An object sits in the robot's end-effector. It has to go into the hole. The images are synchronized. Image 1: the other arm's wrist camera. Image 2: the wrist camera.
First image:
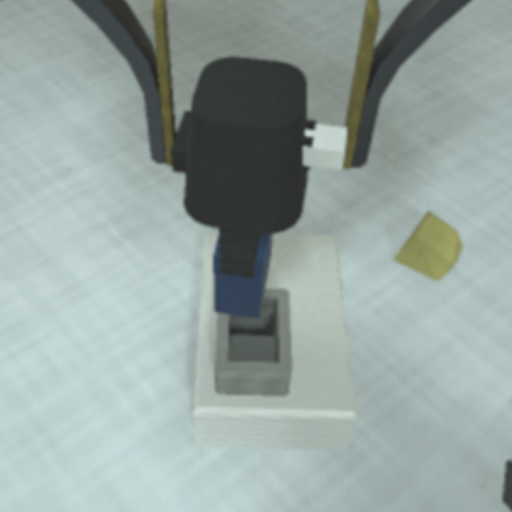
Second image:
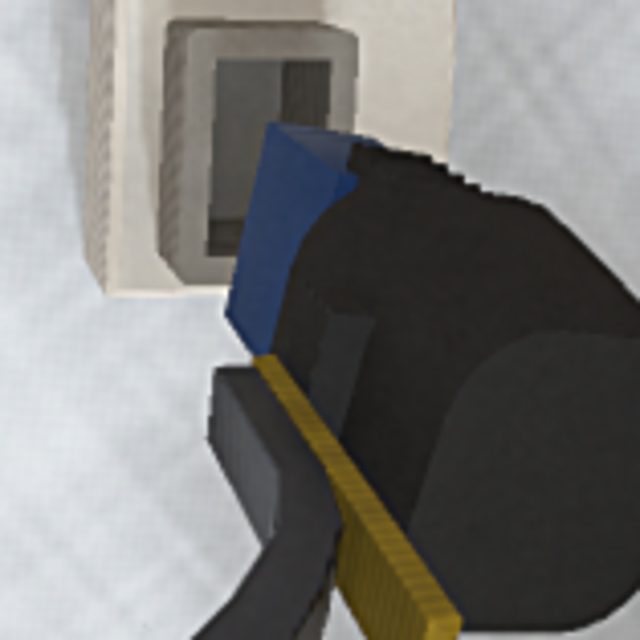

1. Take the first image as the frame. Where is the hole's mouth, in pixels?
(253, 328)
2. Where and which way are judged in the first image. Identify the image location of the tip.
(243, 285)
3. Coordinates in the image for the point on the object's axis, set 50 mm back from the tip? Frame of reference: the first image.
(248, 135)
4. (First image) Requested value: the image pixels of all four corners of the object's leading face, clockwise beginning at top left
(229, 254), (269, 260), (258, 319), (215, 312)
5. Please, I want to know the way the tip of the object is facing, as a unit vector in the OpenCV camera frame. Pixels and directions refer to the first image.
[0.00, 0.58, 0.81]
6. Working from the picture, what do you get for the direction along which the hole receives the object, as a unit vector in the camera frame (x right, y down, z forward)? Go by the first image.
[-0.01, 0.62, 0.78]
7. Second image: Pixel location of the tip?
(295, 224)
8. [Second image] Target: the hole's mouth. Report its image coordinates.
(269, 159)
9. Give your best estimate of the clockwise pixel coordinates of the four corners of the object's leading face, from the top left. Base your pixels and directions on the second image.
(267, 123), (365, 139), (321, 319), (225, 307)
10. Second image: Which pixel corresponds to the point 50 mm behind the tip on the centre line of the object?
(496, 424)
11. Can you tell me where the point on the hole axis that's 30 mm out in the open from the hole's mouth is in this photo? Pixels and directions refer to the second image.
(355, 217)
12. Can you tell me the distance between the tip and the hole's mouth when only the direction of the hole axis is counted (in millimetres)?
21.8 mm
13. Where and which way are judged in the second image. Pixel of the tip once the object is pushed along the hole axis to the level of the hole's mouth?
(240, 180)
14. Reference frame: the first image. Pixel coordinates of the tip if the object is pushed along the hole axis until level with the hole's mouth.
(241, 334)
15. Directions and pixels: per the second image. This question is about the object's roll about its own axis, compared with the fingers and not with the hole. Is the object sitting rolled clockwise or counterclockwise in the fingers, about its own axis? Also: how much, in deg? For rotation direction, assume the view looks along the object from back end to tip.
clockwise, 9 degrees
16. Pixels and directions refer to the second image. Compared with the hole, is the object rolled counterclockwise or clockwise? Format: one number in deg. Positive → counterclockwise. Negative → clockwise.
-9
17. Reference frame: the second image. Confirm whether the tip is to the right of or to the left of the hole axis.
left
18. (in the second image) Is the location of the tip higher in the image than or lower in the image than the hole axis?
lower
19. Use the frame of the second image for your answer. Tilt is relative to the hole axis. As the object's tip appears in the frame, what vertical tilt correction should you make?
Tip tilted down
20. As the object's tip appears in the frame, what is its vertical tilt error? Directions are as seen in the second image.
Tip tilted up
